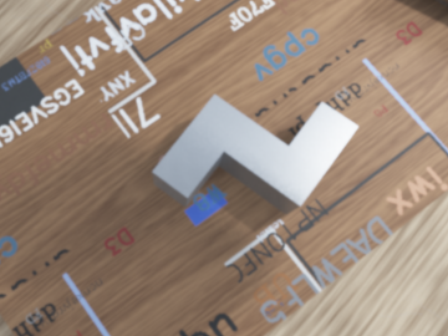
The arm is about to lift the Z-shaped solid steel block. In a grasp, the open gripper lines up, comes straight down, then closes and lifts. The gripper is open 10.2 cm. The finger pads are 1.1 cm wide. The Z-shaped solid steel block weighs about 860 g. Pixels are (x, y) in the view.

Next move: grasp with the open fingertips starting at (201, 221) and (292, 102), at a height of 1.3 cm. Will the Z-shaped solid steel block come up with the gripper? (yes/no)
yes
